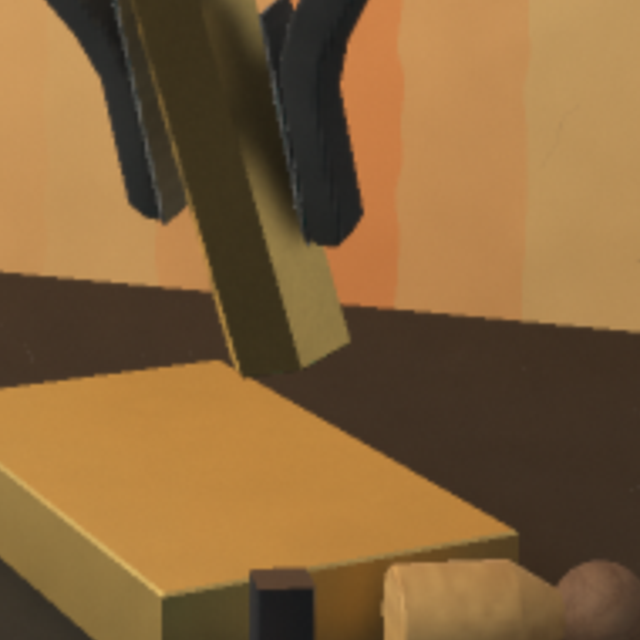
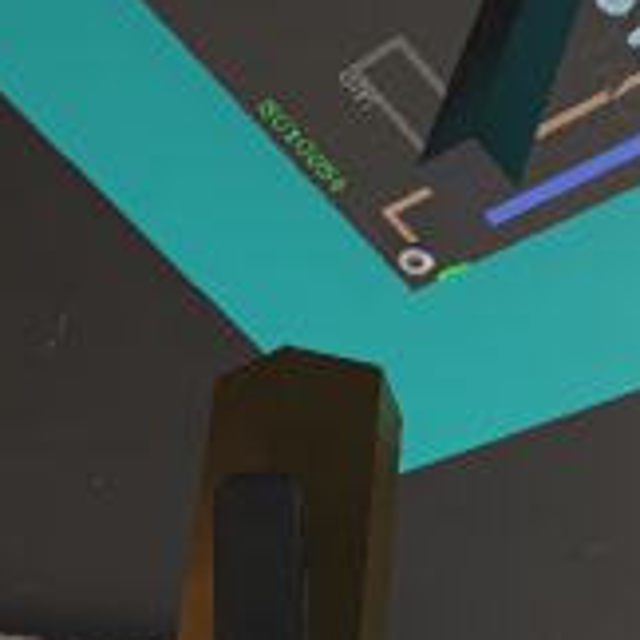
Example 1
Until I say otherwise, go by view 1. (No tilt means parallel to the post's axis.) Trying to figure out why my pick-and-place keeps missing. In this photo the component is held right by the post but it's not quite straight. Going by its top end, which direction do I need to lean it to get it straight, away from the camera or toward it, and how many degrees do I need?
Away from the camera, 3°

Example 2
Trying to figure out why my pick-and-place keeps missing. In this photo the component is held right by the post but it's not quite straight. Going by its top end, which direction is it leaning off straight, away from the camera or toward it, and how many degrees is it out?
Toward the camera, 3°

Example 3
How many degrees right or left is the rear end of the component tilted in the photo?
16° left.

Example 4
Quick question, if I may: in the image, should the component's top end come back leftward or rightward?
It should come back 16° rightward.

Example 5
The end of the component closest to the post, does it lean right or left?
It leans right.

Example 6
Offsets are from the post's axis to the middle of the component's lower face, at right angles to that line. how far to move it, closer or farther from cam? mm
closer, 6.9 mm

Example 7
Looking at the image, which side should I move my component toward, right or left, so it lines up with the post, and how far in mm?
Left, 0.7 mm

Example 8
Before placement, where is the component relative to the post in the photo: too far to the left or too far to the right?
It's too far to the right.

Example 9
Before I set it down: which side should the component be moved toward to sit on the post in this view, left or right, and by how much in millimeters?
Left, 0.7 millimeters
